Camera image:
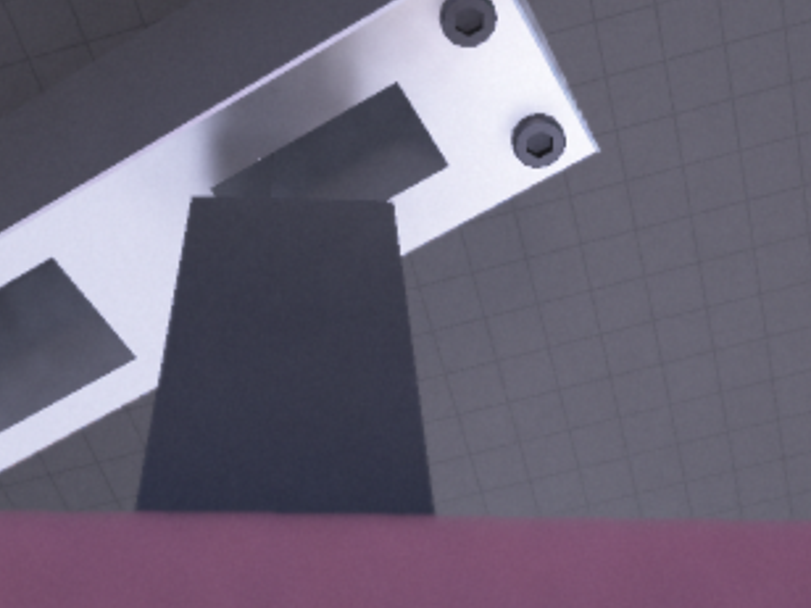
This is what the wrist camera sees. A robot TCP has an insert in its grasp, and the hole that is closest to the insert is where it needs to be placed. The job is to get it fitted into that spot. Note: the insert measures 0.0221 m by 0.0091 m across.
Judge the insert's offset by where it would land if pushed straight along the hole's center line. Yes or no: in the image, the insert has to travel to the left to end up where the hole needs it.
No

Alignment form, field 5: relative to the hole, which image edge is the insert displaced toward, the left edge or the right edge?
Left edge

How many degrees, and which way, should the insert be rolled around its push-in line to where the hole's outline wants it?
34° counterclockwise.

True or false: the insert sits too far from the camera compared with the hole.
True

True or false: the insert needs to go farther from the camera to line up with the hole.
False

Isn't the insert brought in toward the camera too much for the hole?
No
